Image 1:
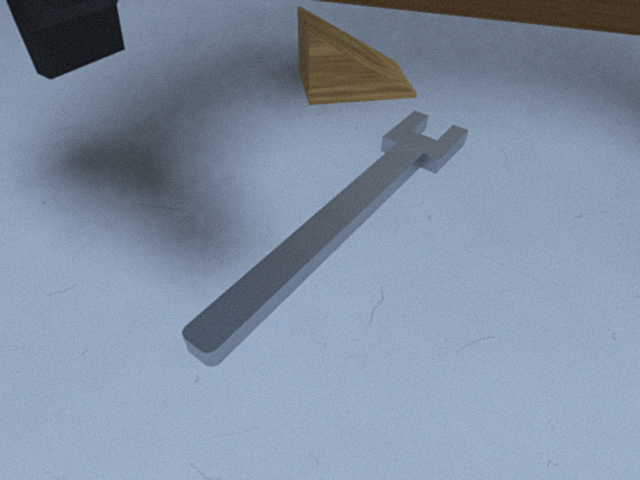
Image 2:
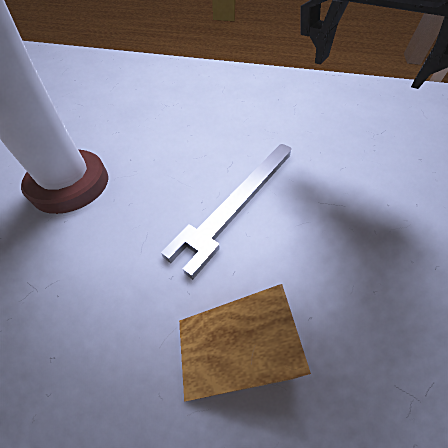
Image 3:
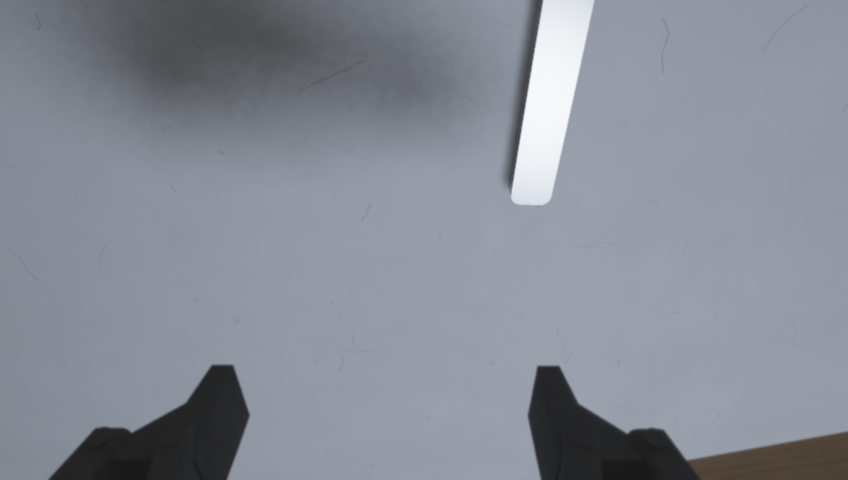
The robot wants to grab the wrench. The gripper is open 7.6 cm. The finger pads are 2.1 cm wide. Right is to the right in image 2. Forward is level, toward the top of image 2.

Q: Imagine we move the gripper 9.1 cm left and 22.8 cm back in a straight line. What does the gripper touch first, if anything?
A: Nothing
